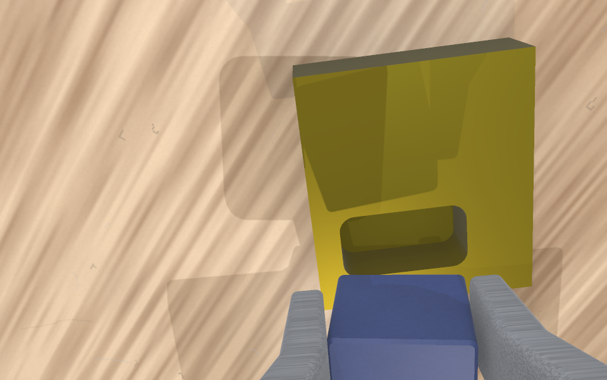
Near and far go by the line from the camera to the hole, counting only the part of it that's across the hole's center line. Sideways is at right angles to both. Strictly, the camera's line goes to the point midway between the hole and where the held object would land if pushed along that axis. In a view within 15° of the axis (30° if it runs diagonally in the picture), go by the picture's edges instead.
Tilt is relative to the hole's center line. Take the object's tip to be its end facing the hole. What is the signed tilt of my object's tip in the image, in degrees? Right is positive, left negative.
9°
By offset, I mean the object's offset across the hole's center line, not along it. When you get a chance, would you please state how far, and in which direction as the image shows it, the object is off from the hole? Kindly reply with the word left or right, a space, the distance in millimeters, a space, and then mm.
left 5 mm
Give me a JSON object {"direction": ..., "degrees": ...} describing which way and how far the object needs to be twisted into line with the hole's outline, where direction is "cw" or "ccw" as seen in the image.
{"direction": "ccw", "degrees": 2}
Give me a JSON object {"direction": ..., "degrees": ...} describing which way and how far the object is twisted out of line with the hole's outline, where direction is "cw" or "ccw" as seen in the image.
{"direction": "cw", "degrees": 2}
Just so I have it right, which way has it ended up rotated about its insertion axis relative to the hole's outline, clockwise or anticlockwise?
Clockwise
